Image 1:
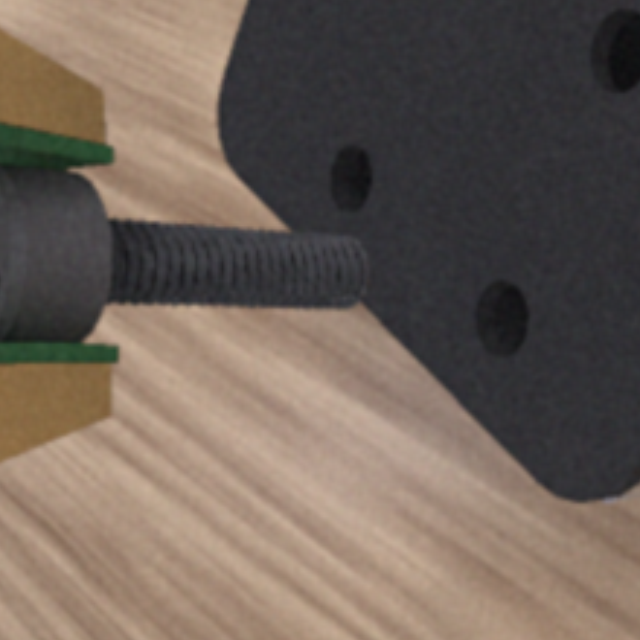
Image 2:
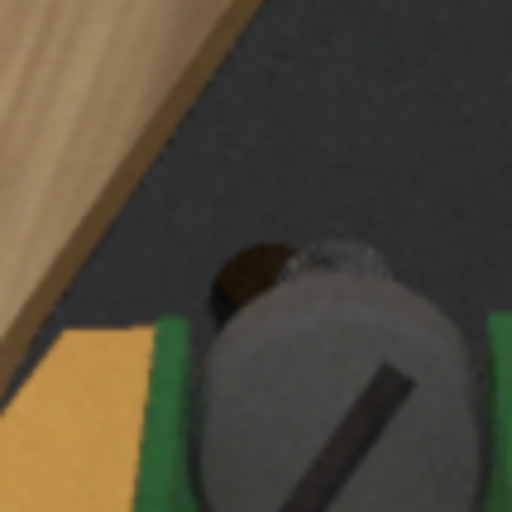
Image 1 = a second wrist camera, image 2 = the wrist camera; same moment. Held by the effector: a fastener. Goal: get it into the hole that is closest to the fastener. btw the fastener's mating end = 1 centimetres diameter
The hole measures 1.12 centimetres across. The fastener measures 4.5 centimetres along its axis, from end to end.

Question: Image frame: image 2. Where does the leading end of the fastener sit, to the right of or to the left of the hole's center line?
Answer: right
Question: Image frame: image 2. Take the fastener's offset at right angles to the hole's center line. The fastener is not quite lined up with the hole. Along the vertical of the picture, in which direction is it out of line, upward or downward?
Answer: Upward
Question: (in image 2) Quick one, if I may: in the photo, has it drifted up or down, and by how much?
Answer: Up, 5.6 mm
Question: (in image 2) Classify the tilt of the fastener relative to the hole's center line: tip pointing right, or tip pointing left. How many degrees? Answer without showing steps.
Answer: 0°
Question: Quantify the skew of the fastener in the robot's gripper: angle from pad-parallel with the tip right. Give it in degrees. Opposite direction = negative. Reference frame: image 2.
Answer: 0
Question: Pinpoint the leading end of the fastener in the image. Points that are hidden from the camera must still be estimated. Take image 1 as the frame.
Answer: (348, 273)
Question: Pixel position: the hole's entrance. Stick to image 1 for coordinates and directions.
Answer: (501, 318)
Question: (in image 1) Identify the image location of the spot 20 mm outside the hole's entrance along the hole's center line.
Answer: (388, 316)
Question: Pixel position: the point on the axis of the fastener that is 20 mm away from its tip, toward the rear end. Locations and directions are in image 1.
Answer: (206, 266)
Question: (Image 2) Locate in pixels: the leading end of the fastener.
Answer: (337, 296)
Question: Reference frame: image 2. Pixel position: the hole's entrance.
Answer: (270, 304)
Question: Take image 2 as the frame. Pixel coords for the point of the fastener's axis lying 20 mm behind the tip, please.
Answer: (338, 357)
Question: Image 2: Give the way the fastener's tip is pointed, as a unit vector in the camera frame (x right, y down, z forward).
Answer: [0.00, -0.12, 0.99]
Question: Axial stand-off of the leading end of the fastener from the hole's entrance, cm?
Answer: 2.20 cm
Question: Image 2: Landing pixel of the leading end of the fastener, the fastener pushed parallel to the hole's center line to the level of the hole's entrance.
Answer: (337, 243)
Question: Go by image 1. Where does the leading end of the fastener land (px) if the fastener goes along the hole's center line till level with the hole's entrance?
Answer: (474, 279)
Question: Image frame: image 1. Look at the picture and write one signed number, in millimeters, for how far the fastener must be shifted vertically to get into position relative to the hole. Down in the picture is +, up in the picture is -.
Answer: +5.6 mm
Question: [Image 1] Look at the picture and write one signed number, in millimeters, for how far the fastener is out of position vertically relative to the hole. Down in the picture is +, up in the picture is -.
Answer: -5.6 mm
